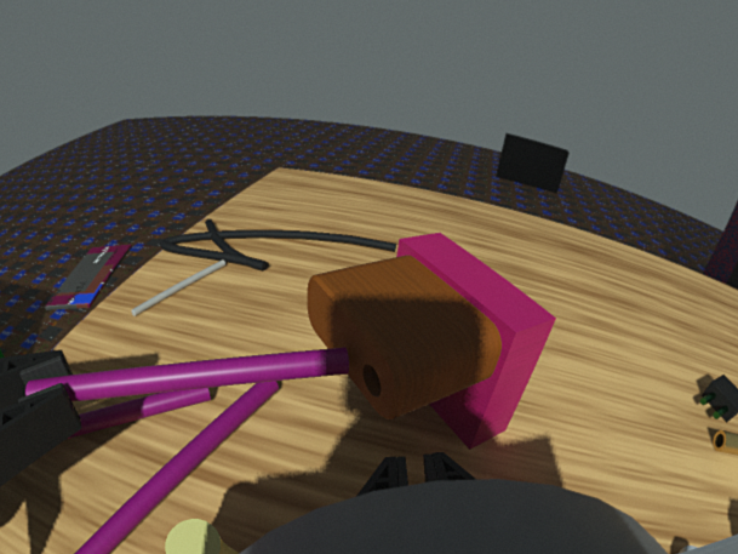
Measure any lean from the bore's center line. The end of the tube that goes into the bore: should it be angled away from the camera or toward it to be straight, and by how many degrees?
Away from the camera, 13°

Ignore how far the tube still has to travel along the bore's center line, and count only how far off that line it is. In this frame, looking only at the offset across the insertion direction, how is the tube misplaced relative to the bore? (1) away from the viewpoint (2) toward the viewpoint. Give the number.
1

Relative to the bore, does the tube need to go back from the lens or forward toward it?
Forward toward the lens, 8.1 mm.

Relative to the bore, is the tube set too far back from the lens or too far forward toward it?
Too far back from the lens, 8.1 mm.

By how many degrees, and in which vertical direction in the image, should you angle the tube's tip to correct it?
14° up

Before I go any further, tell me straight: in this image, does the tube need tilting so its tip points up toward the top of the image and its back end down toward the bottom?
Yes

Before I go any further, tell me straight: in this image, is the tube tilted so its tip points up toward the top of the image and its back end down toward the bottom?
No

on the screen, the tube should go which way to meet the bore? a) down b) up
a

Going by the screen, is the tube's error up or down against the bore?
The error is up on the screen.
